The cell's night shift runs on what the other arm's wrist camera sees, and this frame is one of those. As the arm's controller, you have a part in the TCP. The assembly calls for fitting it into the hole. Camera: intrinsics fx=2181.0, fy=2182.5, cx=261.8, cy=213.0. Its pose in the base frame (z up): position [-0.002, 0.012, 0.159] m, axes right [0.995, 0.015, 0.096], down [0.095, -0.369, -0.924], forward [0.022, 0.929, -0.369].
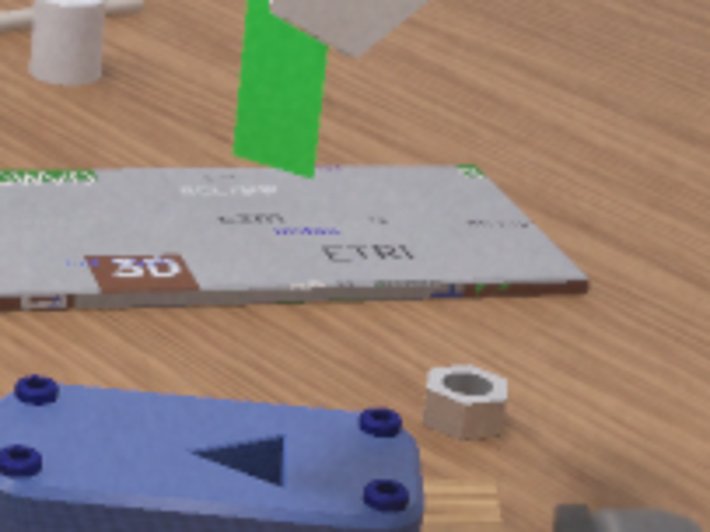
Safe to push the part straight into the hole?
Yes. It's lined up and straight, so push it straight in.
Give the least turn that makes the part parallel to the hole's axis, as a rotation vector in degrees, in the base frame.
[0, 0, 0]
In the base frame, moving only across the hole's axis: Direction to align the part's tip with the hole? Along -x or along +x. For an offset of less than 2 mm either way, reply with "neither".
neither
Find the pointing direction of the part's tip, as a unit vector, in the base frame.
[0.00, 0.00, -1.00]
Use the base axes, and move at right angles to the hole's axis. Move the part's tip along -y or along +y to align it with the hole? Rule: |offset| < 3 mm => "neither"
neither
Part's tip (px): [286, 160]
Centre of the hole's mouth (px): [252, 457]
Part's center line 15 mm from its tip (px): [298, 46]
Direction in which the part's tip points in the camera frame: [-0.09, 0.92, 0.37]
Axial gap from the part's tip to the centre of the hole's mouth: 42 mm
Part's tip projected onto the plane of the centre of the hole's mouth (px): [254, 458]
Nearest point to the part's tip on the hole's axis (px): [284, 159]
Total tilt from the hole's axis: 0.2°
